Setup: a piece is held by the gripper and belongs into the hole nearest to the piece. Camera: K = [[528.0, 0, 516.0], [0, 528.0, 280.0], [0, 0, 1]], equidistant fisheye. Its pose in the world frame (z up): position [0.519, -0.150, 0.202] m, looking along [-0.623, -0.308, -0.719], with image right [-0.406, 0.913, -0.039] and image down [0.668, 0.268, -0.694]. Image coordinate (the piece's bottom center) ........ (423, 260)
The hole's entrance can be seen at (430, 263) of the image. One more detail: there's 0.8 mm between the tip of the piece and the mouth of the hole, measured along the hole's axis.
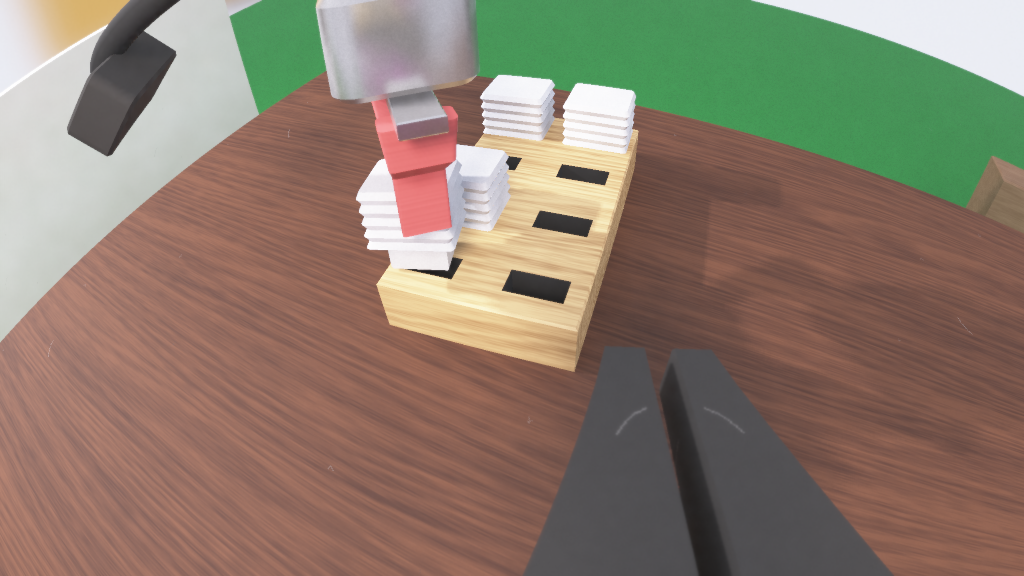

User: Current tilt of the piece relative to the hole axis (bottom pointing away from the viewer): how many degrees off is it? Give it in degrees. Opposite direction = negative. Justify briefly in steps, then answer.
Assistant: If it were straight, the piece would be seen about 48° from end-on
It's seen about 53° from end-on
Its top leans 53 - 48 = 5° away from the viewer, so its bottom points toward the viewer
So: -5

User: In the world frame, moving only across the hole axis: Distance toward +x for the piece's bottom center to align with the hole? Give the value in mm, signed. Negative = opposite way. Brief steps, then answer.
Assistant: Move to the right ≈ 2.8 mm, along [-0.63, 0.77, 0.00]
Move away from the viewer ≈ -1.7 mm, along [-0.77, -0.63, 0.00]
x: 2.8 × -0.63 + -1.7 × -0.77 = -0.5 mm
So: -0.5

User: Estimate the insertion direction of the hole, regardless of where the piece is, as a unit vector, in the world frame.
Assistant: [0.00, 0.00, -1.00]

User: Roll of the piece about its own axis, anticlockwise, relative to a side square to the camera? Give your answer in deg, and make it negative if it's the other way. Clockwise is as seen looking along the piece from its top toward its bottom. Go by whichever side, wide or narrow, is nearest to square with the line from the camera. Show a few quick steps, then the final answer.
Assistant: Across its bottom, its midline runs from (397, 260) to (450, 261)
Square to the camera, that would run from (396, 265) to (450, 256)
So it's rolled about 20° clockwise
So: -20

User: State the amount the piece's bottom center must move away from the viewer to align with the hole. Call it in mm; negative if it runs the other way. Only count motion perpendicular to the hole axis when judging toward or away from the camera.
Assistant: -1.7

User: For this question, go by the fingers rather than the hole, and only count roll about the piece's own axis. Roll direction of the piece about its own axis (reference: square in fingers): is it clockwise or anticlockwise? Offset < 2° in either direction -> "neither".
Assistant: Clockwise

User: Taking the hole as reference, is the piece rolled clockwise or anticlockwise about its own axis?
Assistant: Anticlockwise

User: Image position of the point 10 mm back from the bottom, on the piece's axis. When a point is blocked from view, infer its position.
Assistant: (420, 243)

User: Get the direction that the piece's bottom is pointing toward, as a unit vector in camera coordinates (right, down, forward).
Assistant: [0.03, 0.77, 0.64]

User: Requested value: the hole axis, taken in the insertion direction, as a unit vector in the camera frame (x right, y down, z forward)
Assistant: [0.04, 0.69, 0.72]

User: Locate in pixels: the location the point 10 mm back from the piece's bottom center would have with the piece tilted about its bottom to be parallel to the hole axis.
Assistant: (420, 245)

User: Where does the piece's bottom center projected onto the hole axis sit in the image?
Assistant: (429, 262)

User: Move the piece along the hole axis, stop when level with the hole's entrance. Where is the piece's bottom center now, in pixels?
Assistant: (423, 262)

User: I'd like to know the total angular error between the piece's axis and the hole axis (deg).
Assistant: 6
